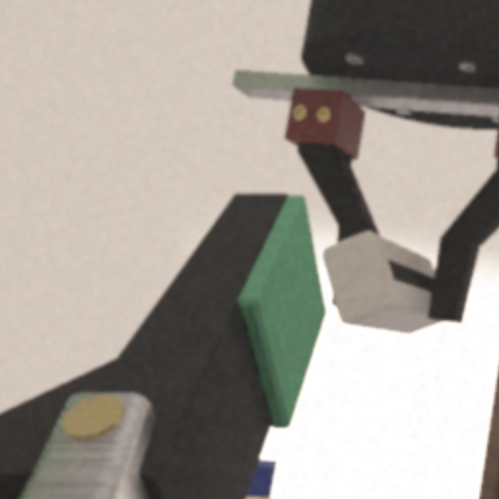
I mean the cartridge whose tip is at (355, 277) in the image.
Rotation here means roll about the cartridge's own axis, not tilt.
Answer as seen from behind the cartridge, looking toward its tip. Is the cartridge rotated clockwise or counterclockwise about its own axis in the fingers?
clockwise
